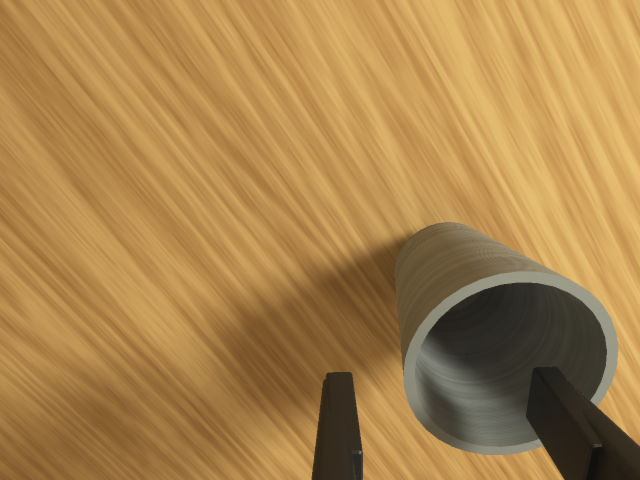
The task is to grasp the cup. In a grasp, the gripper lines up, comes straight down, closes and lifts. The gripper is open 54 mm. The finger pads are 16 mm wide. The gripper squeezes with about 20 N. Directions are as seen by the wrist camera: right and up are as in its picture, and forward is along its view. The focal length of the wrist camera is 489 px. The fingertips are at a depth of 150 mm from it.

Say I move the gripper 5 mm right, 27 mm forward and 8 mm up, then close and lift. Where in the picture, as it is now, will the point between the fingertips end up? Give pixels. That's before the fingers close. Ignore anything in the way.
(434, 347)

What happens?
It's held firmly, and lifts cleanly.
